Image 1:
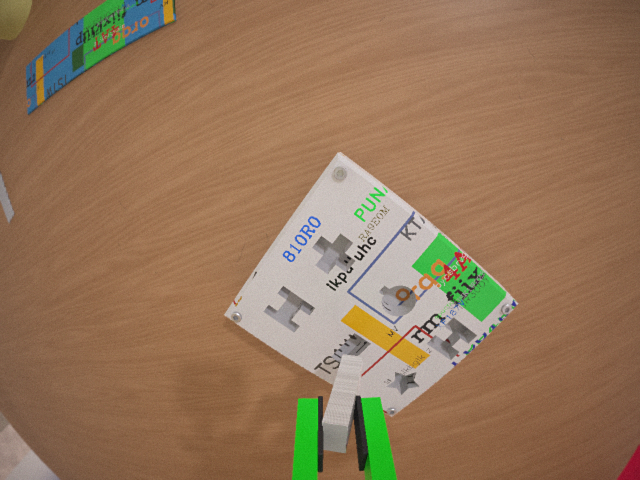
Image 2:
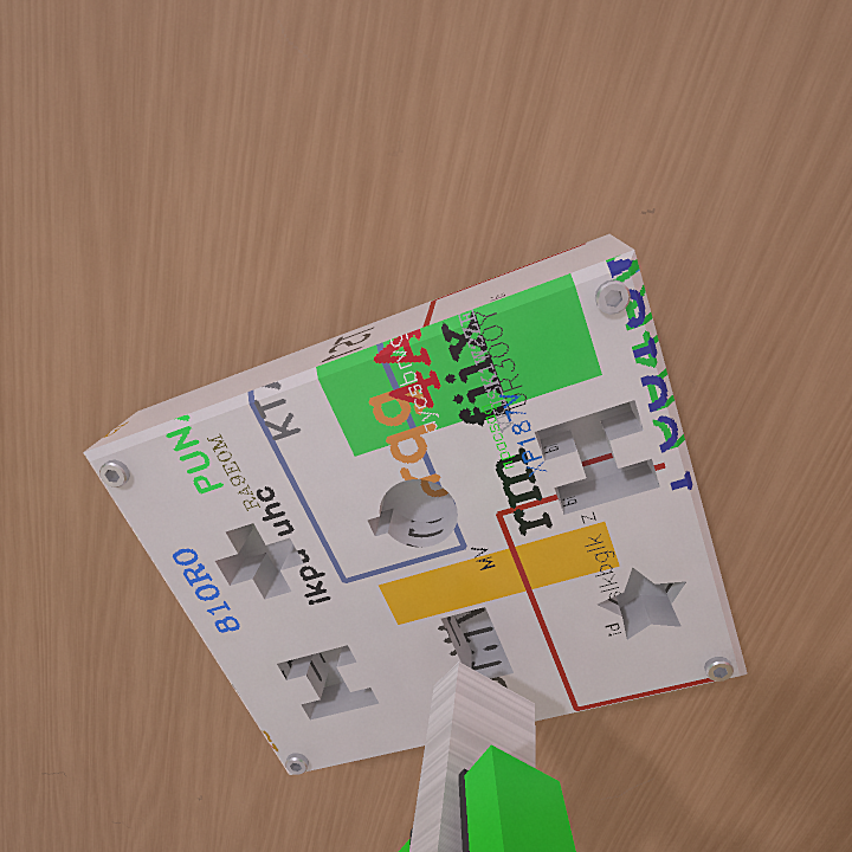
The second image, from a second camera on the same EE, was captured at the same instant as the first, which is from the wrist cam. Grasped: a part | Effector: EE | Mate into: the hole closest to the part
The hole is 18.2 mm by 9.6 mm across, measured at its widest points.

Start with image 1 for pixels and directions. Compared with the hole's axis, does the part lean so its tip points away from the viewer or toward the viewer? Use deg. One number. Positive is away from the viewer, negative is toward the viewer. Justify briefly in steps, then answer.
If it were straight, the part would be seen about 41° from end-on
It's seen about 42° from end-on
Its rear end leans 42 - 41 = 1° away from the viewer, so its tip points toward the viewer
=> -1
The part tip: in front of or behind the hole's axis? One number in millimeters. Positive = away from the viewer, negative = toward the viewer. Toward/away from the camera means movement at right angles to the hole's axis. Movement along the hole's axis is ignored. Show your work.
Image 1: tip at x=351, y=370, hole at x=350, y=350
Image 2: tip at x=484, y=694, hole at x=477, y=646
Let g be the gap along the axis, d the offset away from image 1's camera, and s the offset to the right in image 1
s ≈ 1.1 mm
In image 1 it looks 8.7 mm out along the axis: 0.61 g + 0.79 d = 8.7
In image 2 it looks 1.2 mm across the axis (right is positive): 0.83 d + 0.55 s = 1.2
Solving: g = 13.3 mm, d = 0.7 mm
=> 0.7
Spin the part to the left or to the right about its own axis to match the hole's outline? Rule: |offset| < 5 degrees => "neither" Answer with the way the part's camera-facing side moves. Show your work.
Across its tip, its midline runs from x=342, y=369 to x=361, y=371
Matched to the hole, that would run from x=344, y=365 to x=359, y=375
So it's rolled about 36° to the left
=> right
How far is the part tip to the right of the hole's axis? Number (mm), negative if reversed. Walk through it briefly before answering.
Tip at x=351, y=370, hole at x=350, y=350
Gap along the axis ≈ 13.4 mm
Pushed straight in, it lands at x=352, y=351
Its miss has a component of 2.3 px to the right
Scale that way ≈ 2.14 px/mm
Offset = 2.3 / 2.14 = 1.1 mm
=> 1.1
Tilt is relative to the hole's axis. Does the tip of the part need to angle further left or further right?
Further left
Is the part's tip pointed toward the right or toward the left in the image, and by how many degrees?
Toward the right, 7°
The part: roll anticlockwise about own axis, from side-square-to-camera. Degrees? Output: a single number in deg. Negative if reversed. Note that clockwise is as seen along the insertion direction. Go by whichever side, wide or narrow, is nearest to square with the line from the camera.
7
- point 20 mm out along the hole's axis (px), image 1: x=348, y=379
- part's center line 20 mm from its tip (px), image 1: x=343, y=403
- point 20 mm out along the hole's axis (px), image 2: x=477, y=724
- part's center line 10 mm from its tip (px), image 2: x=480, y=742
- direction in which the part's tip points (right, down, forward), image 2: [0.13, -0.49, 0.86]
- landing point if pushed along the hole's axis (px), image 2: x=483, y=644
